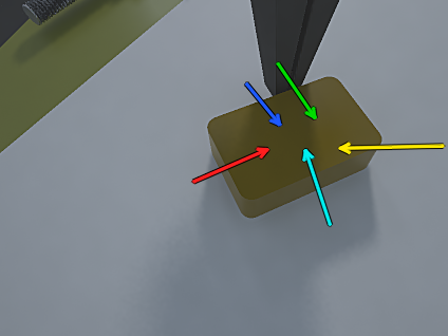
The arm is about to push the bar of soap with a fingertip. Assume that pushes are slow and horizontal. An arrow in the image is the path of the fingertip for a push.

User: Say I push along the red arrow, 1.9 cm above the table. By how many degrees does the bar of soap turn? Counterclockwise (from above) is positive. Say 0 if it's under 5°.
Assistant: 0
